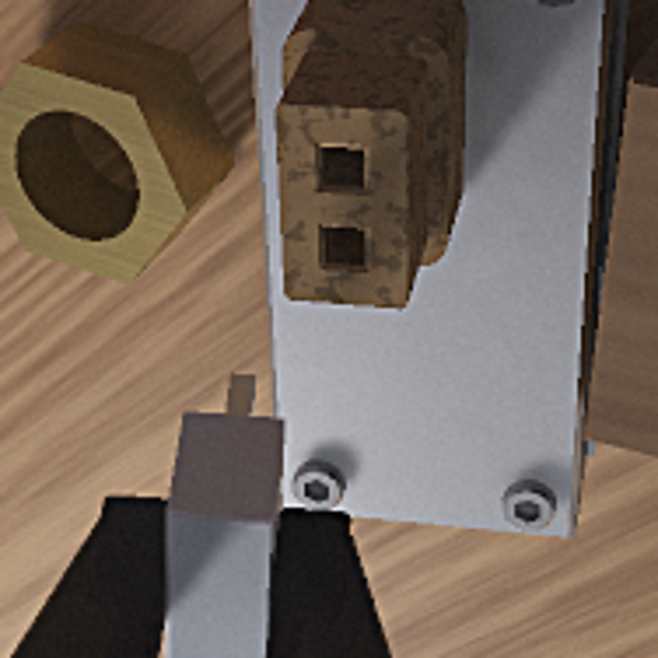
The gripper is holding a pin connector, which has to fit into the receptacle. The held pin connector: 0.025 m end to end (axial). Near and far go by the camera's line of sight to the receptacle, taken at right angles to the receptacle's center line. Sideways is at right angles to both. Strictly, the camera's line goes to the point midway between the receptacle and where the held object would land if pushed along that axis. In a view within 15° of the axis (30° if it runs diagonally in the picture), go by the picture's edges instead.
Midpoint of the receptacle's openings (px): x=343, y=209

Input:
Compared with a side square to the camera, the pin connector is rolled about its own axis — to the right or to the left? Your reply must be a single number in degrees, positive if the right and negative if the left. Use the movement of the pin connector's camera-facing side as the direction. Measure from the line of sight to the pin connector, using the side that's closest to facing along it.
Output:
-4

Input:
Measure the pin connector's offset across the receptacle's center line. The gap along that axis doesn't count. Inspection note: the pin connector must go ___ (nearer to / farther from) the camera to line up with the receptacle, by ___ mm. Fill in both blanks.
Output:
Nearer to, 21.3 mm

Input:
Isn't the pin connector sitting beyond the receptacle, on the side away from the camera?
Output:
Yes
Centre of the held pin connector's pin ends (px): x=241, y=419

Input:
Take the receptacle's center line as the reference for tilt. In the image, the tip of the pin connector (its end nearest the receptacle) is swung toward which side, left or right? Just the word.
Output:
left

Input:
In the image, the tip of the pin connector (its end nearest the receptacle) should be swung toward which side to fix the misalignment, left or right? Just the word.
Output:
right

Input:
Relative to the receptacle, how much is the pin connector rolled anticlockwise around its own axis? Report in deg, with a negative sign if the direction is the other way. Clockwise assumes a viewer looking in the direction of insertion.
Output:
-5

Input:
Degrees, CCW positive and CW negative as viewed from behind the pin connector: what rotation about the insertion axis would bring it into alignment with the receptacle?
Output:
5°
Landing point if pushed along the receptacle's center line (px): x=258, y=379
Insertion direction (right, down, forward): [0.18, -0.61, 0.77]

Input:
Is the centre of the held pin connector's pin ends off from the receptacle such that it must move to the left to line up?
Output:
No

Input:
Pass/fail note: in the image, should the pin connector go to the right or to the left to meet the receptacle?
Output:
To the right
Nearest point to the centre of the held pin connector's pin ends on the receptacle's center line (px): x=328, y=246
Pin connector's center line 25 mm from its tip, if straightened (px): x=173, y=582
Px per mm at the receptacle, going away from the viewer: 9.6
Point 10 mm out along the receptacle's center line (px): x=321, y=263
